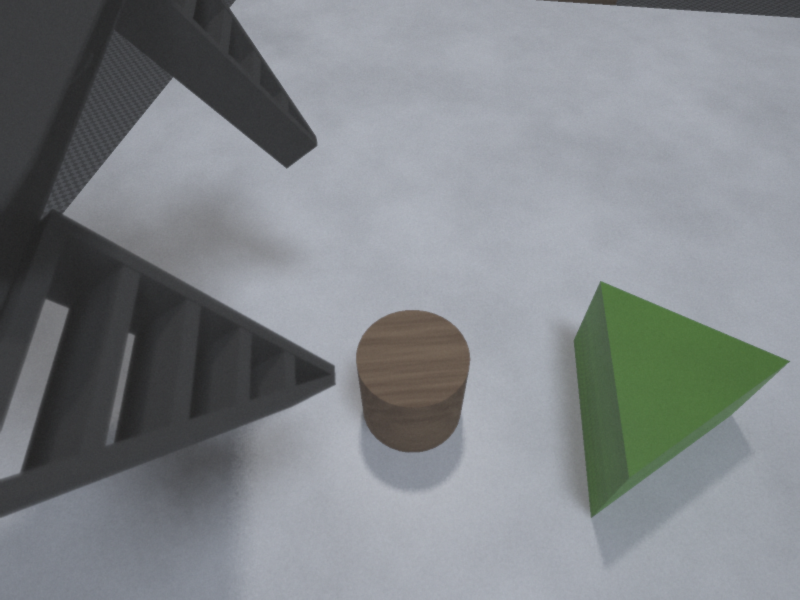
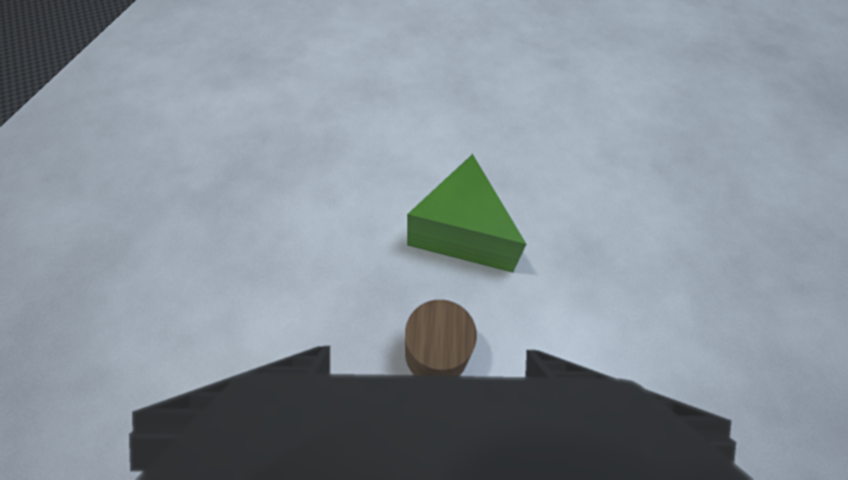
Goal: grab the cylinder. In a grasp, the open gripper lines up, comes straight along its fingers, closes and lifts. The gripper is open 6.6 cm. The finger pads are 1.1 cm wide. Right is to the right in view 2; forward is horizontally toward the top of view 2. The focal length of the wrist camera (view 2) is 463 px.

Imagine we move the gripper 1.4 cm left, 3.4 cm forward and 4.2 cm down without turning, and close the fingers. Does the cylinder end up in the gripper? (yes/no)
no

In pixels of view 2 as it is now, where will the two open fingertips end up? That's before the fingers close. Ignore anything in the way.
(319, 309) and (464, 312)
